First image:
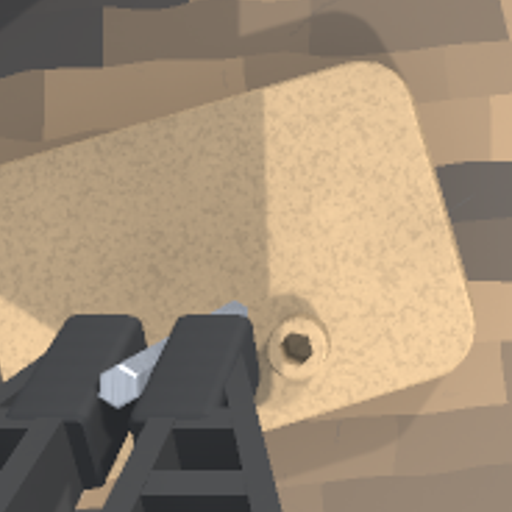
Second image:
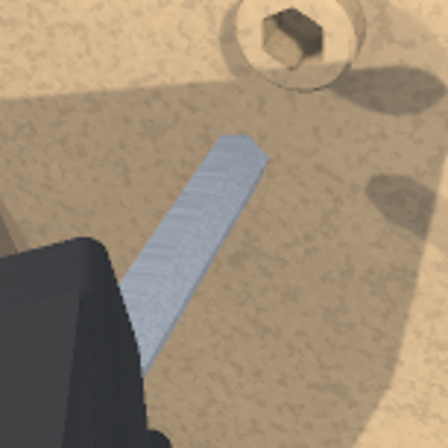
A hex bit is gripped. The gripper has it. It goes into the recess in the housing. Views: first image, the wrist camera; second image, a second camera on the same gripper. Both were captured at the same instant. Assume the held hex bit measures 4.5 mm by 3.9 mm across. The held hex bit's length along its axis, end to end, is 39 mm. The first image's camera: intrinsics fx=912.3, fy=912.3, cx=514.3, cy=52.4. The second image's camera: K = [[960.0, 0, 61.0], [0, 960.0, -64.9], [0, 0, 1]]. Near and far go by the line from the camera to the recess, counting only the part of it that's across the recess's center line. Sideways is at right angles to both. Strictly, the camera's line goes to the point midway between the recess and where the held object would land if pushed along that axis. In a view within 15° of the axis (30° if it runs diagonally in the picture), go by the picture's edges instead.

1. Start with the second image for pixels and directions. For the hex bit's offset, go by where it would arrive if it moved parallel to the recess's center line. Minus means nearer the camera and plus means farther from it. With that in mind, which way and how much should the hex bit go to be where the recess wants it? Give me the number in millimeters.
-10.0 mm
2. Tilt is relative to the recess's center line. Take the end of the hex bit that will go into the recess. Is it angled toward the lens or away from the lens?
Toward the lens
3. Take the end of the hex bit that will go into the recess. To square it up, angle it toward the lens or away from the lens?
Away from the lens
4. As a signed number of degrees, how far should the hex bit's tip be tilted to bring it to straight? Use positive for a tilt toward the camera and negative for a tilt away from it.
-2°
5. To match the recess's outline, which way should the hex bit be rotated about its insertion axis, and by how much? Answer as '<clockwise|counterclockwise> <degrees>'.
counterclockwise 17
